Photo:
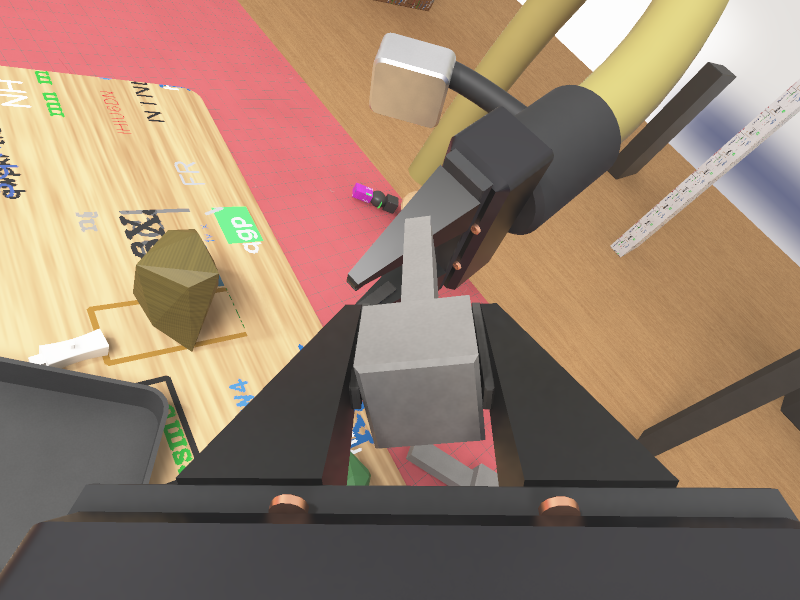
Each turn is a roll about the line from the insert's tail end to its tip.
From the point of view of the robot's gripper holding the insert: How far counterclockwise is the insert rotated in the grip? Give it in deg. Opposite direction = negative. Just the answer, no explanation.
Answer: 6.9
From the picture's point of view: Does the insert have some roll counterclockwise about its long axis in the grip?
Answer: yes
